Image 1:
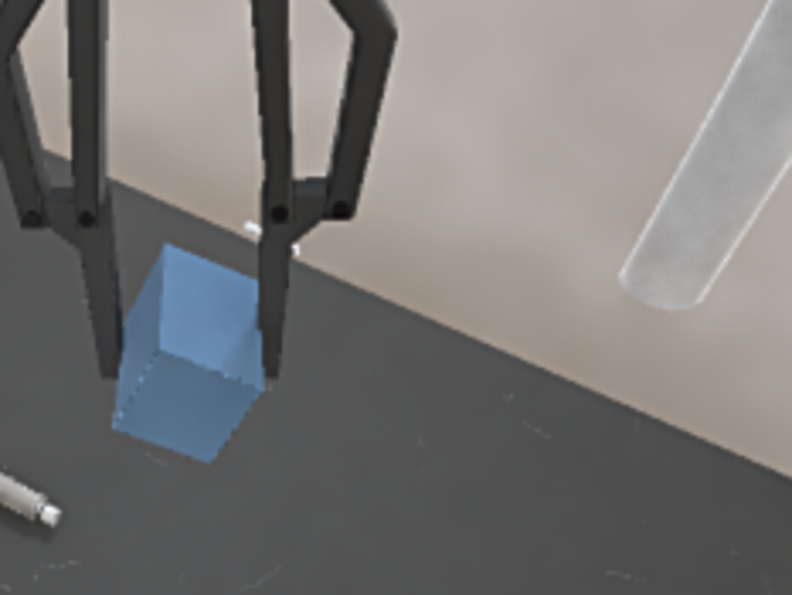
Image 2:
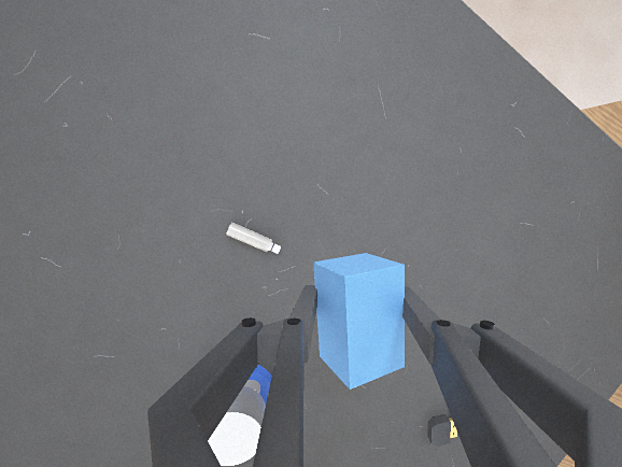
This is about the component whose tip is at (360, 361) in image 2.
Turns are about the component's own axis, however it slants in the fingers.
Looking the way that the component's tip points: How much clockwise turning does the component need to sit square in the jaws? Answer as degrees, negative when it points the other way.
+28.1
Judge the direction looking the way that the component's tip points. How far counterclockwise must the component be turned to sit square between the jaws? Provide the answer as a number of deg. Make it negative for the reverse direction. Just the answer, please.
-28.1
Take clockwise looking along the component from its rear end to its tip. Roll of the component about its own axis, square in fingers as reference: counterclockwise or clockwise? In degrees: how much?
counterclockwise, 28.1 degrees
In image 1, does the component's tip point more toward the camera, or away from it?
toward
